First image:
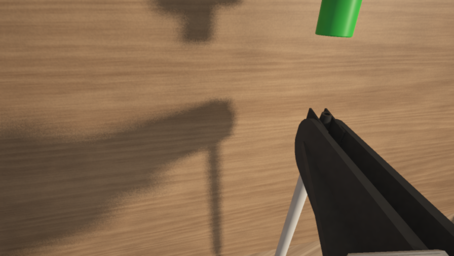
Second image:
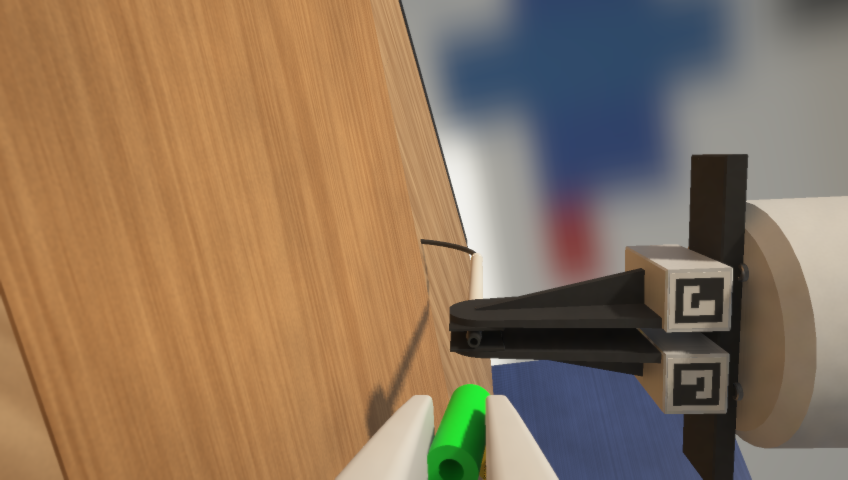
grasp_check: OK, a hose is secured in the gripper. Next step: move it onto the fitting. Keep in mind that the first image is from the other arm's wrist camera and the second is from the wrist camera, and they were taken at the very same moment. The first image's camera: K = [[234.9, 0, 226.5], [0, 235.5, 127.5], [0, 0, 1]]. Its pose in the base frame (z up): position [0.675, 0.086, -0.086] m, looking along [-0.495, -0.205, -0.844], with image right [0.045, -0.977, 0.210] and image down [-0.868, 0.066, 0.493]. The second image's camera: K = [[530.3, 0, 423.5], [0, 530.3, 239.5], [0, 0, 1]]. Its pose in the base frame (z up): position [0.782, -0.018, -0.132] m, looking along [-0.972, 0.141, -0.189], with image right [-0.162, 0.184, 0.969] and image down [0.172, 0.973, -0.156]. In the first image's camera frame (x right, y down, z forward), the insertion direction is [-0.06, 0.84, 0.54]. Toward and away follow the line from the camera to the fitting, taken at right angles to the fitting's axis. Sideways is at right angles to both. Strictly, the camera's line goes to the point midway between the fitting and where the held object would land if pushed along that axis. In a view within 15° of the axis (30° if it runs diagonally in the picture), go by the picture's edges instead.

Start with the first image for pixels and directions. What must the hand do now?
Tilt the hose's tail end 3 deg right and 7 deg towards the camera, pivoting on its leading end. Move the hose 5.1 mm right and 2.6 mm away from the camera. Then slide it straight on.
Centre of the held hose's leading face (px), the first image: (333, 35)
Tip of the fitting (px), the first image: (326, 113)
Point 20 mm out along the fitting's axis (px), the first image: (345, 57)
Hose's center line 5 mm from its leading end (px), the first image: (337, 16)
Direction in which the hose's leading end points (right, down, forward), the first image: [-0.06, 0.90, 0.43]
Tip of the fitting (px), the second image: (473, 341)
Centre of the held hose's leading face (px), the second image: (472, 404)
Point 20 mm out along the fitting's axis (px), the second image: (472, 370)
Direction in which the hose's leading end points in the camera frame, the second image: [0.23, -0.16, 0.96]
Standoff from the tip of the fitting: 26.1 mm
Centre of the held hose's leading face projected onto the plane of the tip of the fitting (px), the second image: (473, 361)
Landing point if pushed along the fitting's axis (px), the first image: (310, 113)
